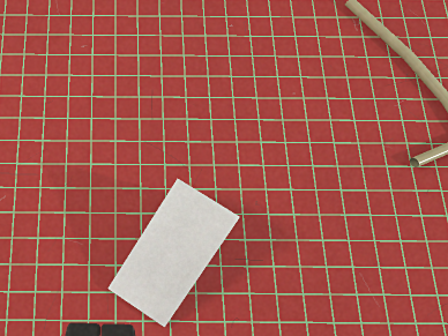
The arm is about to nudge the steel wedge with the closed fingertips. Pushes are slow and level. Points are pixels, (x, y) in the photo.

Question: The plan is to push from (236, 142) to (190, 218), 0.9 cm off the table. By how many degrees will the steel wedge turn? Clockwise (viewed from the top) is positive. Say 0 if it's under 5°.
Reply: 0
